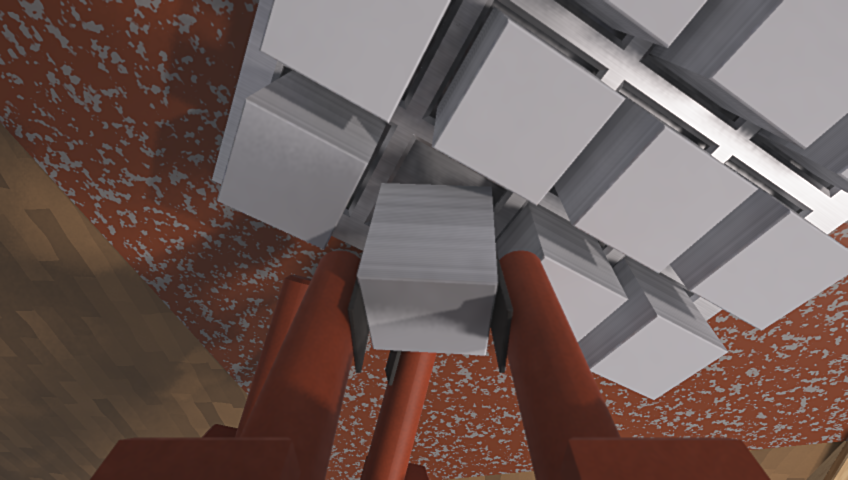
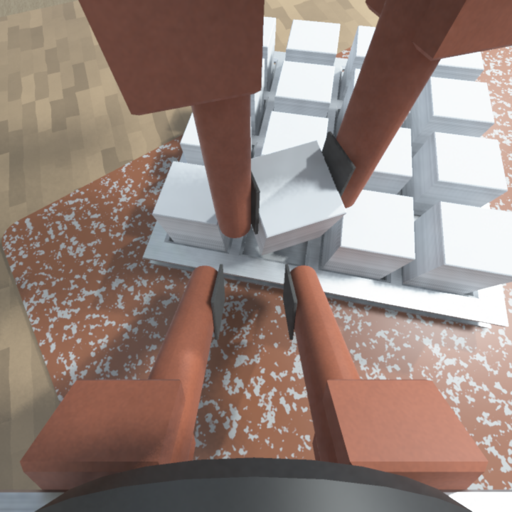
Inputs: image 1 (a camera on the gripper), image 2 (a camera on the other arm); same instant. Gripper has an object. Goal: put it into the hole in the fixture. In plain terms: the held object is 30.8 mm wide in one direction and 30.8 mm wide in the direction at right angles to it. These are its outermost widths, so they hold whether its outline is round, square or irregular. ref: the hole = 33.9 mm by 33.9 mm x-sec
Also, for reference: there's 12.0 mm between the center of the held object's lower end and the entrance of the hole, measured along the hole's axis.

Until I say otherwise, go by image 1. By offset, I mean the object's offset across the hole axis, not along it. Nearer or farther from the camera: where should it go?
farther
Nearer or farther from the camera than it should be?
nearer
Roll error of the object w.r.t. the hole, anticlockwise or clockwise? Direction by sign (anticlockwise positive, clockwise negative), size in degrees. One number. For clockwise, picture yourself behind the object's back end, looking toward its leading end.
+29
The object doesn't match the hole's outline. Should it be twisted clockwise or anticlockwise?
clockwise
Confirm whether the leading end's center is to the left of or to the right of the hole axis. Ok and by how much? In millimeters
0.4 mm right
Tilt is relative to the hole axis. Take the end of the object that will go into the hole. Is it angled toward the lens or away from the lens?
Toward the lens
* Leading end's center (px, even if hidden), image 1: (436, 224)
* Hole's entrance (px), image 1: (436, 207)
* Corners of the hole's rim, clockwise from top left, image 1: (415, 140), (508, 192), (453, 263), (369, 222)
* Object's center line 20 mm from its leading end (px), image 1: (431, 274)
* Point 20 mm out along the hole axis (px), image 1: (433, 241)
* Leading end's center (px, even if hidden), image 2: (280, 218)
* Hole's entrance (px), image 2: (278, 230)
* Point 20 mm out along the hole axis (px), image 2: (281, 211)
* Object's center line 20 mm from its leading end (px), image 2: (286, 202)
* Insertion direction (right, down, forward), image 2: [0.02, 0.35, 0.94]
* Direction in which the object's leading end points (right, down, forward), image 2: [-0.02, 0.18, 0.98]
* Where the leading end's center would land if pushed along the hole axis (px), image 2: (278, 229)
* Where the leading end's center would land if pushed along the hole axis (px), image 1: (437, 205)
